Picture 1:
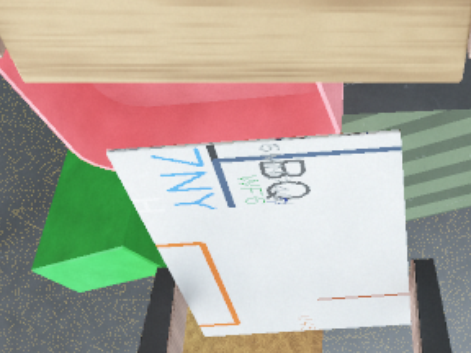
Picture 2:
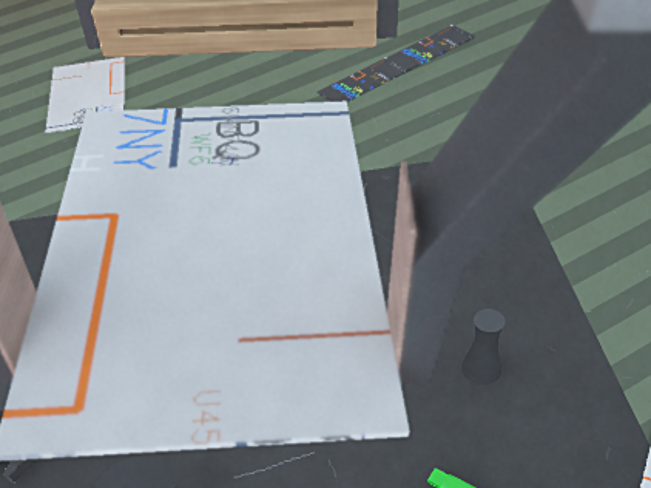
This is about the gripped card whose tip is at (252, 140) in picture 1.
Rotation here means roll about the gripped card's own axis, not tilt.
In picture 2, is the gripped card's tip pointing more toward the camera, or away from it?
away
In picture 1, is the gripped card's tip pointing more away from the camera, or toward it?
toward
